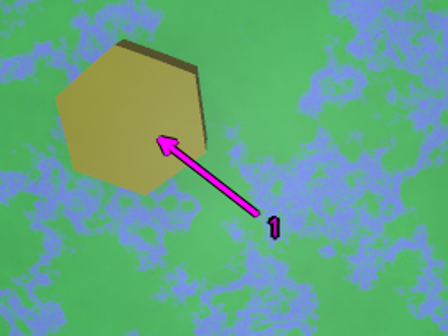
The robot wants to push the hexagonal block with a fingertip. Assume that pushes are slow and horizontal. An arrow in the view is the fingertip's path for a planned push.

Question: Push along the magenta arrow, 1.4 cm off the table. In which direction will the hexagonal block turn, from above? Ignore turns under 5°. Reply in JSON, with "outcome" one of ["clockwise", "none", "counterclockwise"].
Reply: {"outcome": "none"}
